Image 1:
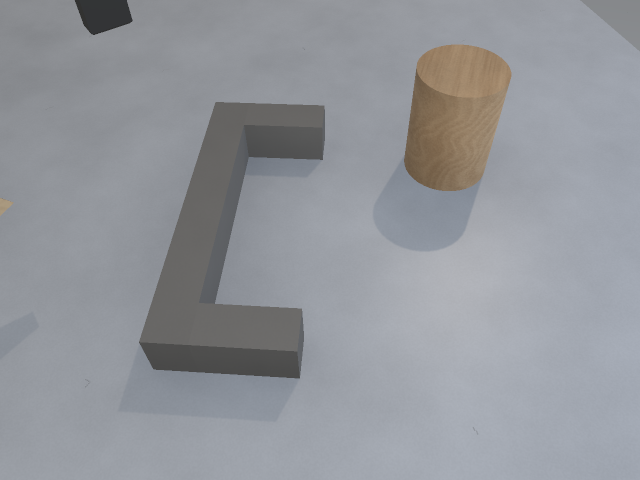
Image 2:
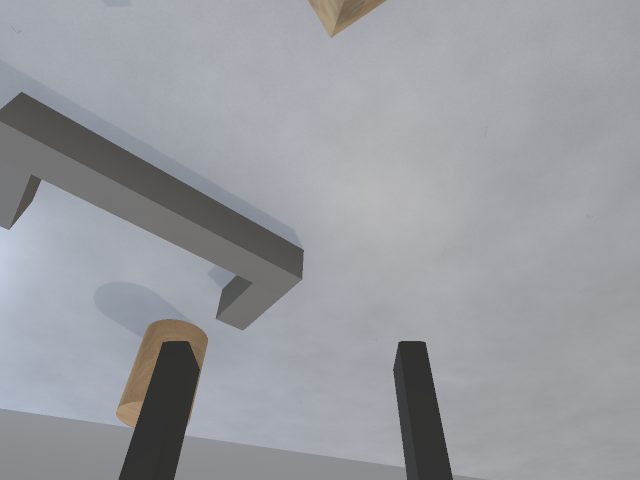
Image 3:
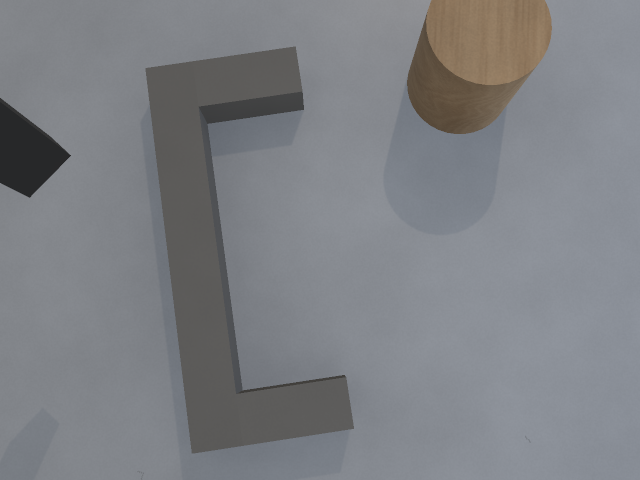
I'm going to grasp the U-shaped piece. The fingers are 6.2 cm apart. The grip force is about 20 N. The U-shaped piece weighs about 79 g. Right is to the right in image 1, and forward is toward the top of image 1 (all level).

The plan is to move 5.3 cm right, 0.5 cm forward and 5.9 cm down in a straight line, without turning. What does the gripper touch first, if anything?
Nothing
